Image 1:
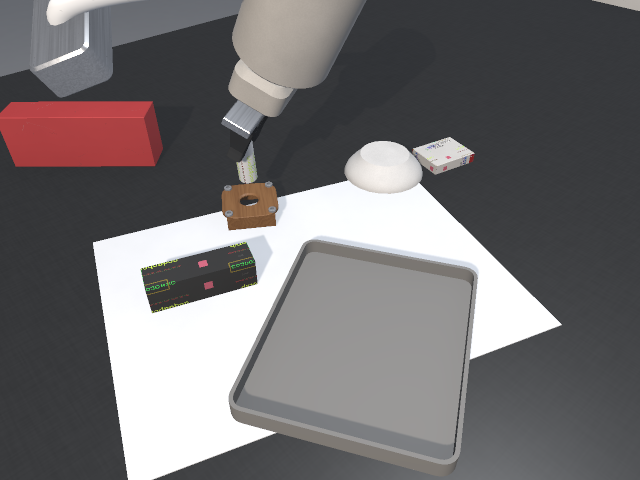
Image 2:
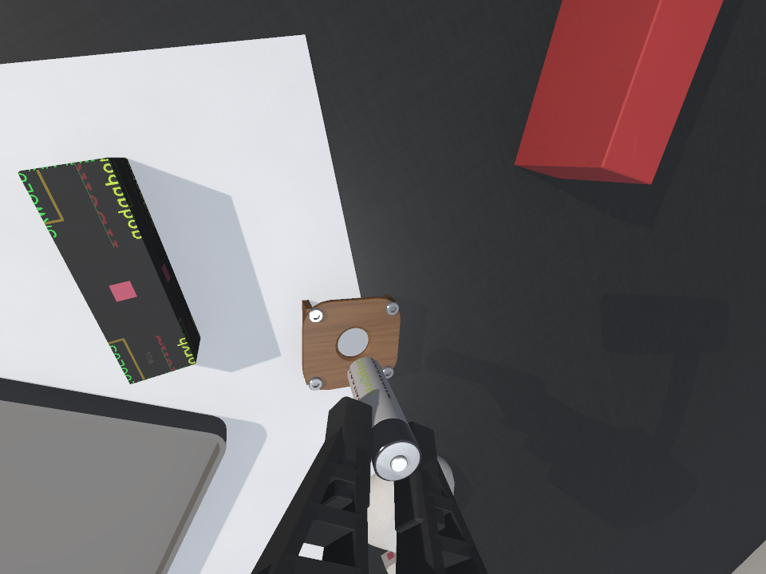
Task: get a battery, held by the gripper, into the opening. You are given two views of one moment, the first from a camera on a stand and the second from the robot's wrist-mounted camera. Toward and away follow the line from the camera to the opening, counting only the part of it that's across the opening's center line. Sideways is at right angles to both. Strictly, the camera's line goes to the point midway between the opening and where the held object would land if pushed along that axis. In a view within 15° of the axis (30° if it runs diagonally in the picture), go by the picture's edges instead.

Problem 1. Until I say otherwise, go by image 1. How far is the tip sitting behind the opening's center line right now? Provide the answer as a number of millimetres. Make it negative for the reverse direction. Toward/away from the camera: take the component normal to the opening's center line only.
-2.4
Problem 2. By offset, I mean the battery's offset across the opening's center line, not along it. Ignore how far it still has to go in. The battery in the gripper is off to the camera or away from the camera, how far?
To the camera, 2.4 mm.
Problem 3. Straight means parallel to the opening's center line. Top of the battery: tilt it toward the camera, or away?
Away
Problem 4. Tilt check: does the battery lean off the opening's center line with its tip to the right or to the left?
Right
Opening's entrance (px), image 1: (248, 199)
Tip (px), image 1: (248, 177)
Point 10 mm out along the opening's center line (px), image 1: (247, 189)
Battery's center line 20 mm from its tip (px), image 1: (245, 157)
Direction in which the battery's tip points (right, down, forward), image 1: [0.02, 0.67, 0.74]
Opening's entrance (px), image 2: (354, 343)
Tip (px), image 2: (364, 372)
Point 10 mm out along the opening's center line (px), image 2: (360, 354)
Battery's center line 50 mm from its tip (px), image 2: (398, 461)
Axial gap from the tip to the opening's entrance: 22.4 mm
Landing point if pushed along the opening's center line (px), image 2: (349, 347)
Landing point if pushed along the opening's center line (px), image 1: (250, 200)
